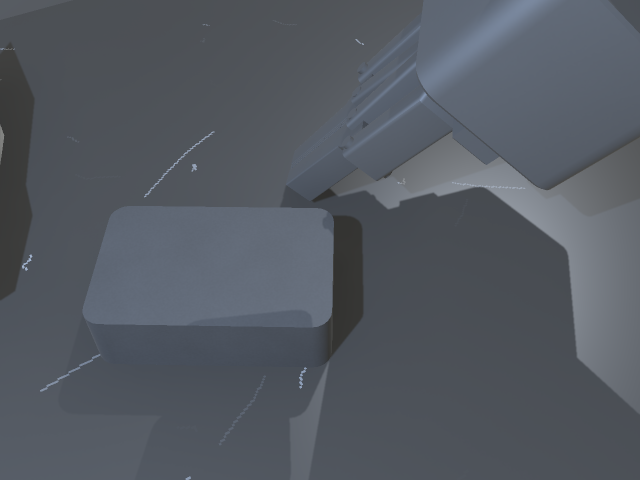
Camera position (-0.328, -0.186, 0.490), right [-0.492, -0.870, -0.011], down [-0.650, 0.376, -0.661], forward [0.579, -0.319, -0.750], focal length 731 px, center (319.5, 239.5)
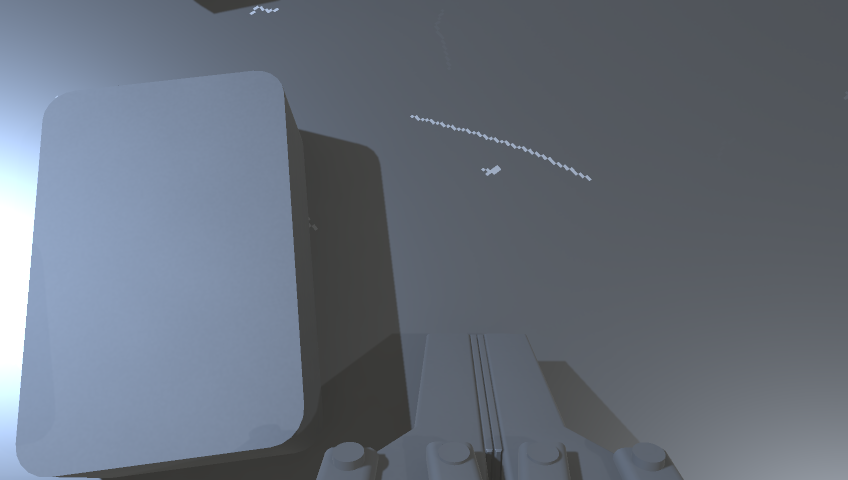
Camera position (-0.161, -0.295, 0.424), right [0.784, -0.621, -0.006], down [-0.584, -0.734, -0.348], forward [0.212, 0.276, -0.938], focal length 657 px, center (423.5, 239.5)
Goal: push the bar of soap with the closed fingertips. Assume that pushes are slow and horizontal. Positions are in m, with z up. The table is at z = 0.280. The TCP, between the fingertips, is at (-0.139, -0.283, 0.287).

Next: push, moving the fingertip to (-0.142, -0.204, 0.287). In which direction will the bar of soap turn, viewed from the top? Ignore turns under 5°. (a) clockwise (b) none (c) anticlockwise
c

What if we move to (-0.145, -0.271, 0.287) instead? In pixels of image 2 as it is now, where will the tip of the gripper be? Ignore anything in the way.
(417, 339)

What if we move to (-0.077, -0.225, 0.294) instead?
(519, 11)

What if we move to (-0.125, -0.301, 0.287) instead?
(584, 390)
